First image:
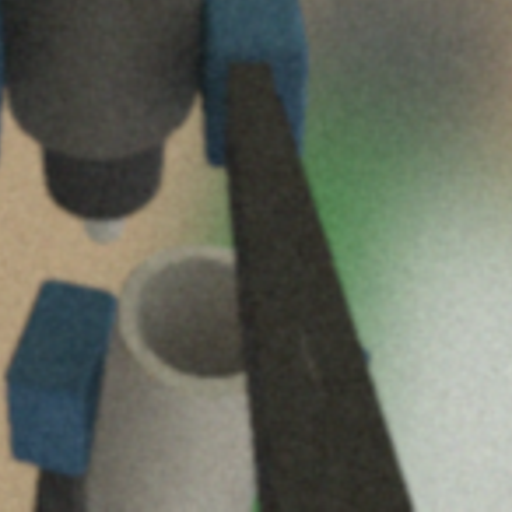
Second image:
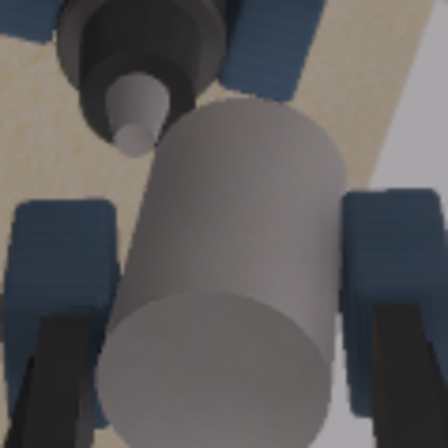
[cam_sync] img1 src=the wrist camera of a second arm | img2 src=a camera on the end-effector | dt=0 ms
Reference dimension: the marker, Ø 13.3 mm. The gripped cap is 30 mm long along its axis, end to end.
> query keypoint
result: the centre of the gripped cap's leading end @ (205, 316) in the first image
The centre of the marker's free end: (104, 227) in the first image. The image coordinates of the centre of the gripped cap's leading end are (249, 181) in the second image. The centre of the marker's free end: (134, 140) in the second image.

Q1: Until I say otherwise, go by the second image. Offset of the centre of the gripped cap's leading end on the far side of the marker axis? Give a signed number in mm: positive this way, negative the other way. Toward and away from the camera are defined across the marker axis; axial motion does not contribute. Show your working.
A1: The second image: leading end at (249, 181), marker at (134, 140)
The first image: leading end at (205, 316), marker at (104, 227)
Let g be the gap along the axis, d the offset away from the second image's camera, and s the offset to the right in the second image
s ≈ 11.1 mm
In the second image it looks 3.2 mm out along the axis: 0.54 g + 0.84 d - 0.05 s = 3.2
In the first image it looks 9.1 mm out along the axis: 0.66 g - 0.72 d + 0.2 s = 9.1
Solving: g = 9.0 mm, d = -1.3 mm
So: -1.3
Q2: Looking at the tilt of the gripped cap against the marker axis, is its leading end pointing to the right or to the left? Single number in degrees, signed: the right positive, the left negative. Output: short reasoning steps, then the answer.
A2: Leading end at (249, 181)
30 mm back along its center line: (213, 387)
If it were straight, that would be at (258, 393)
The difference has a component of 44.6 px to the left
At about 12.62 px/mm, that's 44.6 / 12.62 = 3.5 mm
Its back end leans asin(3.5 / 30) = 7° that way, so its leading end points to the right
So: 7
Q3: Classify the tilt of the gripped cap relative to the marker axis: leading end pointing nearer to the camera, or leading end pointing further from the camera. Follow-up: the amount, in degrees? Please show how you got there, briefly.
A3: Leading end at (249, 181)
30 mm back along its center line: (213, 387)
If it were straight, that would be at (258, 393)
The difference has a component of 4.5 px nearer to the camera
At about 9.97 px/mm, that's 4.5 / 9.97 = 0.5 mm
Its back end leans asin(0.5 / 30) = 1° that way, so its leading end points further from the camera
So: Further, 1 degree
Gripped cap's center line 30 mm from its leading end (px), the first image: (168, 491)
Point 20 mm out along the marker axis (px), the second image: (127, 262)
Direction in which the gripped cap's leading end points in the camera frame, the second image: [0.06, -0.41, 0.91]
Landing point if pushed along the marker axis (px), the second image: (247, 130)
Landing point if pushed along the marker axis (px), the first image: (207, 256)
